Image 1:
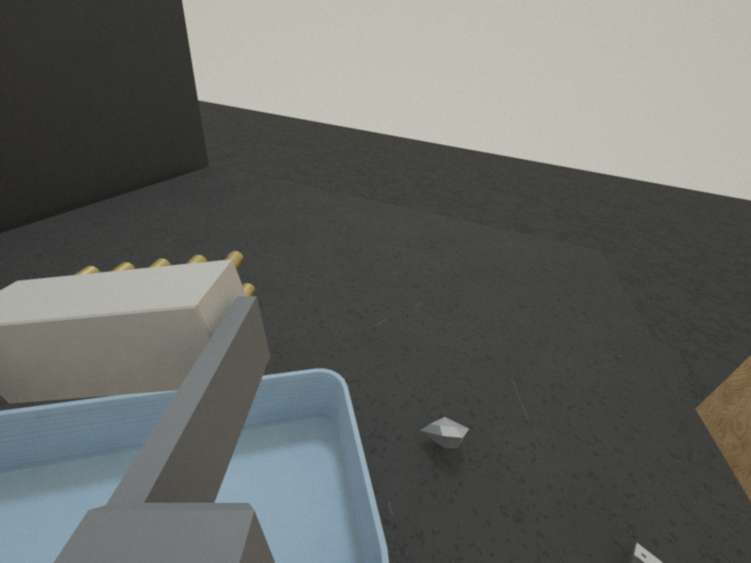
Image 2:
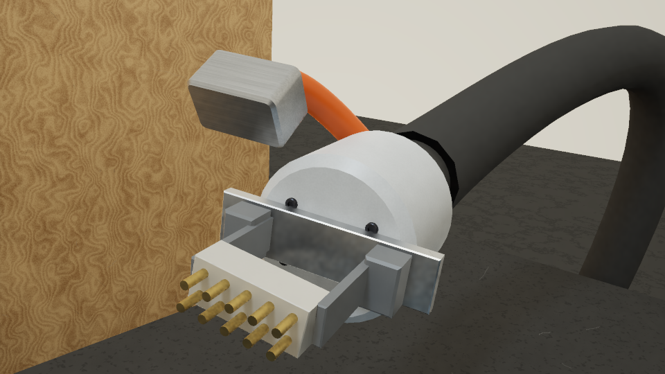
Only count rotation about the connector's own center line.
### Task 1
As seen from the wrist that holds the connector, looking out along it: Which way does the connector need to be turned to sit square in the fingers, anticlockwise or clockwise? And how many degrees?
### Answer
6.3° clockwise

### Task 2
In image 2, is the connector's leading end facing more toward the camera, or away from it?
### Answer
toward

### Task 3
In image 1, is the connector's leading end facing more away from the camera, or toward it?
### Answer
away
